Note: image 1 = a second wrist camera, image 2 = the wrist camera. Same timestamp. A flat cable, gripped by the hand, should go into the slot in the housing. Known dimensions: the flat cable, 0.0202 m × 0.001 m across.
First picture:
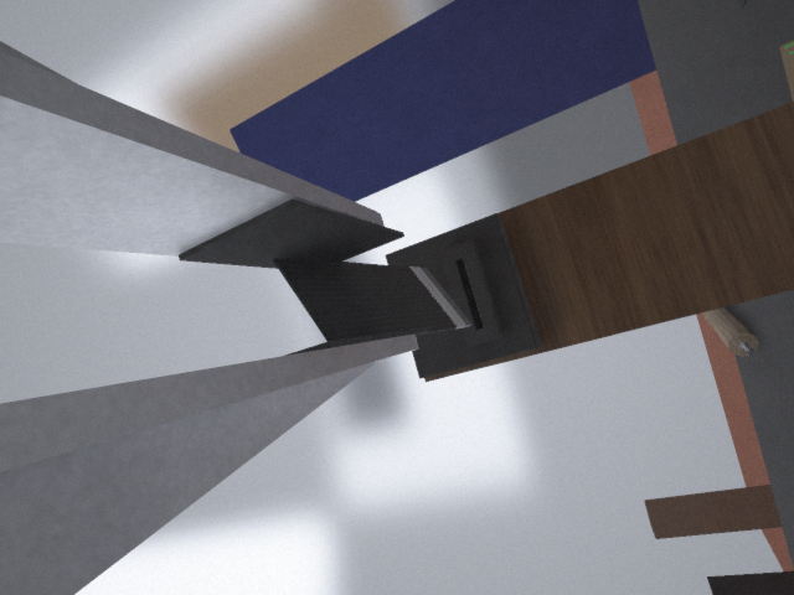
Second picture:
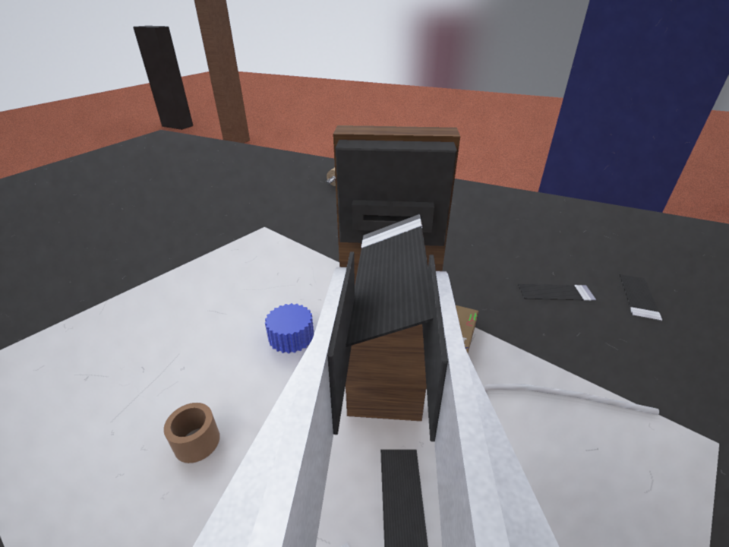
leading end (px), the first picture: [447, 296]
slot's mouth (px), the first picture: [469, 293]
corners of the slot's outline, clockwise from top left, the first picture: [455, 260], [462, 257], [483, 327], [476, 329]
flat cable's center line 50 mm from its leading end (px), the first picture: [334, 300]
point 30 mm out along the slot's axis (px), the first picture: [436, 291]
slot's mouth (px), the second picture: [392, 218]
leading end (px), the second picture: [391, 226]
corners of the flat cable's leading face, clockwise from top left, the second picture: [363, 235], [419, 214], [420, 216], [364, 237]
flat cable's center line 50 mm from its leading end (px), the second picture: [389, 309]
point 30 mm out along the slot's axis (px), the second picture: [390, 264]
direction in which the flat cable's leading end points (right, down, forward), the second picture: [0.07, -0.48, 0.88]
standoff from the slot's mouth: 11.5 mm
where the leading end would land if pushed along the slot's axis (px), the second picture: [392, 211]
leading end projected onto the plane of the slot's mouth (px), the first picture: [459, 297]
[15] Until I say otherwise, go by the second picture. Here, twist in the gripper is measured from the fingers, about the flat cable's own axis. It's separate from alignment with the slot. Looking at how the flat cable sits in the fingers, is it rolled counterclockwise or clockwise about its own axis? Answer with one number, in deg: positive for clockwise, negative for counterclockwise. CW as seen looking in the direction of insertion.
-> -24
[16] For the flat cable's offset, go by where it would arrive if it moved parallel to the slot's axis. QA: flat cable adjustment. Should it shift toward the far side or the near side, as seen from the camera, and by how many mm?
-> Far side, 3.1 mm
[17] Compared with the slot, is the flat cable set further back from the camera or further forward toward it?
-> Further forward
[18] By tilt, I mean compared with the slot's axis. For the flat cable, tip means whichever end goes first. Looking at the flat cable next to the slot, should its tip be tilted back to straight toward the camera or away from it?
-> Its tip should be tilted back toward the camera.
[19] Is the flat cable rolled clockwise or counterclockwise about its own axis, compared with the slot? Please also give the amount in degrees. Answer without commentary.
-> counterclockwise, 24 degrees
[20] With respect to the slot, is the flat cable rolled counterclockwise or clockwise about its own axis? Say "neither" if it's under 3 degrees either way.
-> counterclockwise
